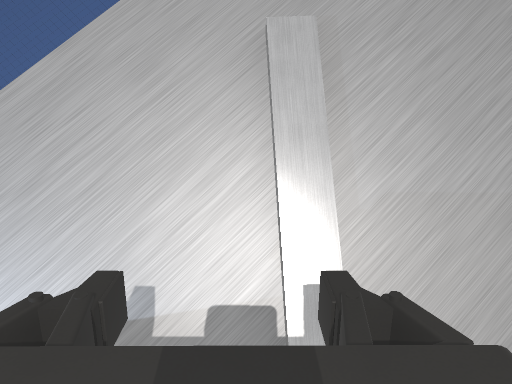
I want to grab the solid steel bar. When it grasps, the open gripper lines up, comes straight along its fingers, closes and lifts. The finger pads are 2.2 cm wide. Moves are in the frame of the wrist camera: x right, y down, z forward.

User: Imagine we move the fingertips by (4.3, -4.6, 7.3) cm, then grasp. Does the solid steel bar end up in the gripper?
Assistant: Yes

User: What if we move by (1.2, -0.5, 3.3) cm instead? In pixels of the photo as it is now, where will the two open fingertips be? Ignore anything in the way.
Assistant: (172, 266) and (331, 266)

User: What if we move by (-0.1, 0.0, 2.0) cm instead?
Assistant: (137, 283) and (309, 283)
